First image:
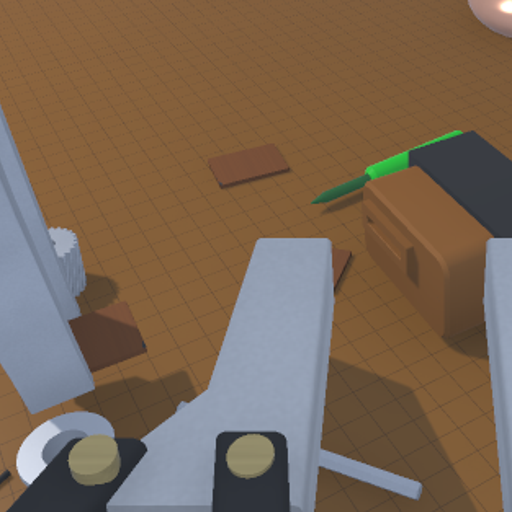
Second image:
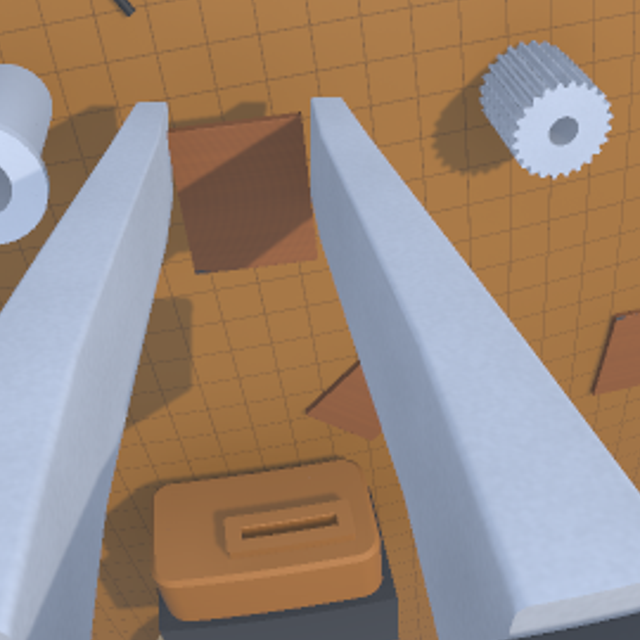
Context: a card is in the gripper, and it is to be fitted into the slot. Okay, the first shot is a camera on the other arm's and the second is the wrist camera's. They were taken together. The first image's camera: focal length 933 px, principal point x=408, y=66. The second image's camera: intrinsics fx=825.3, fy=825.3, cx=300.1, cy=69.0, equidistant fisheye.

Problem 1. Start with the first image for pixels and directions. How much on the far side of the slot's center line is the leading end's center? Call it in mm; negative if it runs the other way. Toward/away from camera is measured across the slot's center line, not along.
+4.2
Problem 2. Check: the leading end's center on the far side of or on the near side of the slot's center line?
Far side
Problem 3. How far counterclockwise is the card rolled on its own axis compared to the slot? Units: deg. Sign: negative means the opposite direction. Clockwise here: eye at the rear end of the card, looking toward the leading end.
-3
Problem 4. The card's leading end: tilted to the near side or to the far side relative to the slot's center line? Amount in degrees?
0°
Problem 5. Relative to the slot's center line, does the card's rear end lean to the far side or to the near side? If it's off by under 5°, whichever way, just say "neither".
neither
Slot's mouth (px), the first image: x=383, y=237
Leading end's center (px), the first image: x=136, y=325
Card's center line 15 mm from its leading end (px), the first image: x=89, y=342
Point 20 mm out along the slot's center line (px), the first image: x=333, y=255
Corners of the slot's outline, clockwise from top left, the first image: x=367, y=215, x=400, y=252, x=400, y=259, x=367, y=223
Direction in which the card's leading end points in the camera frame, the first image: [0.87, -0.24, 0.44]
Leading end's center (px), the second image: x=256, y=264
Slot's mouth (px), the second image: x=288, y=526
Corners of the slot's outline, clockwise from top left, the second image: x=240, y=528, x=335, y=513, x=337, y=523, x=242, y=538
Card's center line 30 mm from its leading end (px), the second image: x=235, y=132
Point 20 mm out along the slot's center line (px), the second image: x=280, y=484
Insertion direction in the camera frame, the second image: [0.10, 0.90, 0.43]
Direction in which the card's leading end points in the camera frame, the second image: [0.10, 0.90, 0.43]
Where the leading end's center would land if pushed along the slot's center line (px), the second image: x=301, y=517
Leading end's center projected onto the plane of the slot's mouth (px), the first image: x=379, y=237
